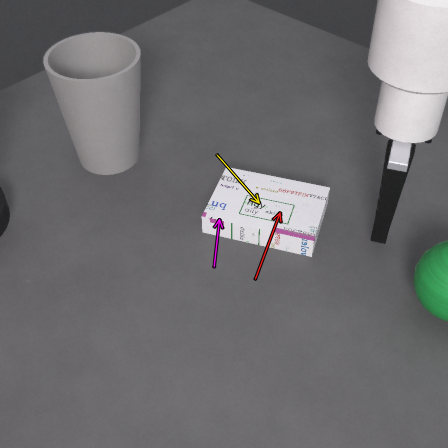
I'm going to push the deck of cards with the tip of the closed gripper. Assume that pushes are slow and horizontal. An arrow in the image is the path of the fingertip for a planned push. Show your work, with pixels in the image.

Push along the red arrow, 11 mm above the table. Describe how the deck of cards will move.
Center of mass: [266, 209]
Path: [255, 279] to [280, 213]
Looking along the push, its line passes 12 mm right of the center of mass.
Pushing on the right turns it counterclockwise.
Answer: It slides, and turns counterclockwise by about 15° (seen from above).
